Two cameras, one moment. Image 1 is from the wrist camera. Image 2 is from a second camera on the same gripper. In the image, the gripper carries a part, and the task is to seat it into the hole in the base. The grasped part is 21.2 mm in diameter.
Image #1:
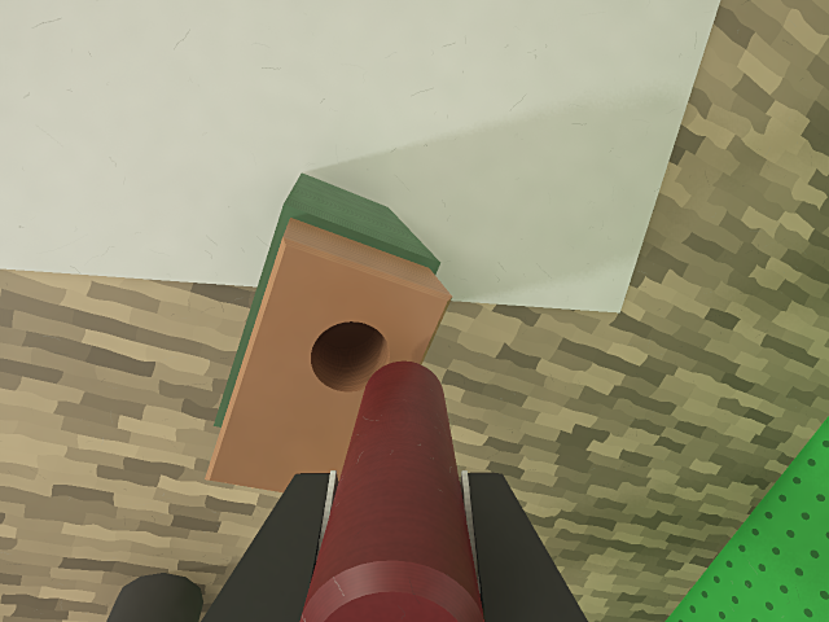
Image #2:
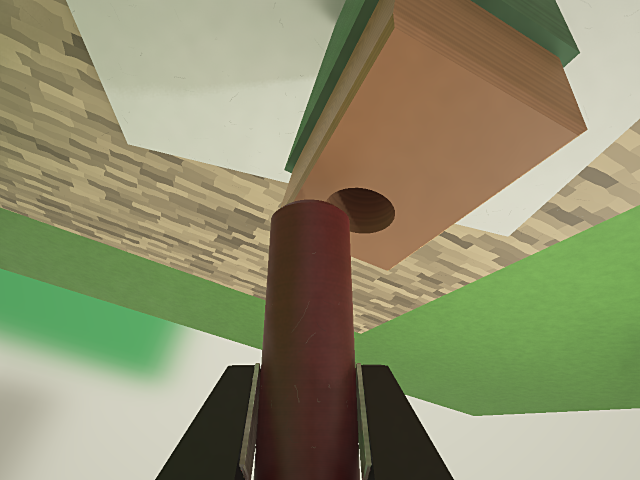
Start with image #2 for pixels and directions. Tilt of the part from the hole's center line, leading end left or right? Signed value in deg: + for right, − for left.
-12
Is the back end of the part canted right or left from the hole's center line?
Right
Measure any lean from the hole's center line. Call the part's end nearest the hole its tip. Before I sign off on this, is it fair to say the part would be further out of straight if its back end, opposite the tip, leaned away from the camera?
Yes
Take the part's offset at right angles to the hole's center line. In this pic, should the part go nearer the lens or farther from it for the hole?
Farther
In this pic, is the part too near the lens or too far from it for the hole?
Too near
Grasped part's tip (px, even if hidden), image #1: [404, 396]
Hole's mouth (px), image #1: [350, 357]
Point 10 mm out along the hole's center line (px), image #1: [353, 375]
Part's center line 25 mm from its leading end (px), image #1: [401, 444]
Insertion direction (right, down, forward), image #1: [-0.19, -0.36, 0.91]
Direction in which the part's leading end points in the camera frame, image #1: [0.00, -0.21, 0.98]
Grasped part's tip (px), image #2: [310, 216]
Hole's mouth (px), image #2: [359, 212]
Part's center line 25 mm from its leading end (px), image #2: [309, 305]
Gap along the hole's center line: 10 mm
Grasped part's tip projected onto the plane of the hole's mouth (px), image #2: [317, 189]
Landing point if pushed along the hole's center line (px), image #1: [398, 377]
